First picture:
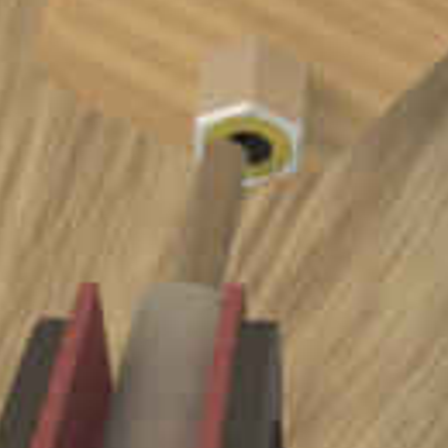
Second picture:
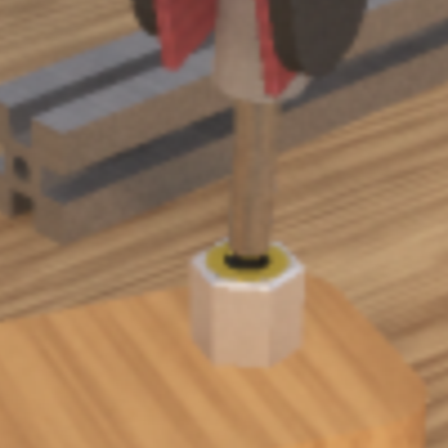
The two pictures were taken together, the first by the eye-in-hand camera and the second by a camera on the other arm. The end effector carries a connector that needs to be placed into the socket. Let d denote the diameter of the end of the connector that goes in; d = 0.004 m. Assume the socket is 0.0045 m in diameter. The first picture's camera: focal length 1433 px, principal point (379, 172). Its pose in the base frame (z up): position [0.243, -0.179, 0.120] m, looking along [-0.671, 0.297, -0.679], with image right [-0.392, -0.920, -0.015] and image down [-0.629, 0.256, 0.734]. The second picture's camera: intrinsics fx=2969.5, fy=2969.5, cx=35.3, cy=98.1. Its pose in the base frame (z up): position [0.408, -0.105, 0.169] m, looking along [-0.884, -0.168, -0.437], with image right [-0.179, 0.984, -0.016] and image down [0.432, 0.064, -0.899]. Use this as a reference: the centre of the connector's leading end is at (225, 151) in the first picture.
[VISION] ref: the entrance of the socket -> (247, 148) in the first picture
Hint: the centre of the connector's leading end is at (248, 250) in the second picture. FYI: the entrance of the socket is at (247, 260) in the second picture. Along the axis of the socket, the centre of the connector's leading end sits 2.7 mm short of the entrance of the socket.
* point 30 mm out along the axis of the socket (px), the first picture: (215, 446)
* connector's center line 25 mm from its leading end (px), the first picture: (173, 394)
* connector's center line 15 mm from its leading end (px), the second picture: (257, 108)
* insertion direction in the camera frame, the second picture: [0.02, 0.90, 0.44]
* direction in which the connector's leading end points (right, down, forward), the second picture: [-0.02, 0.87, 0.49]
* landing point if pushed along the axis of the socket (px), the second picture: (248, 275)
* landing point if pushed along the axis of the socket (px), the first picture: (228, 128)

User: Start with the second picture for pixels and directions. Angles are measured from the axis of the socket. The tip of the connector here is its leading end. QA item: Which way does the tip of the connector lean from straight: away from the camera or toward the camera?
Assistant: The tip leans 3° away from the camera.

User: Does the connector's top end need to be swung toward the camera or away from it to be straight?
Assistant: The top end needs to be swung away from the camera.

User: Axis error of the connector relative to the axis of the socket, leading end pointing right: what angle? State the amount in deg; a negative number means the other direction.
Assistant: -2

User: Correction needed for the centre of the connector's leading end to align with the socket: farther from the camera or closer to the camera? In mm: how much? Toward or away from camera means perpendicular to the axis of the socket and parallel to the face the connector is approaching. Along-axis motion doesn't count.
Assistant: farther, 3 mm

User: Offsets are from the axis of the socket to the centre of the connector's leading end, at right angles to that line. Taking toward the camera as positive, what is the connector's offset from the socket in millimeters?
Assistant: 3 mm

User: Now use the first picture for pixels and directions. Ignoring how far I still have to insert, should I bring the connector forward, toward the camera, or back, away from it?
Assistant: I should bring it back.
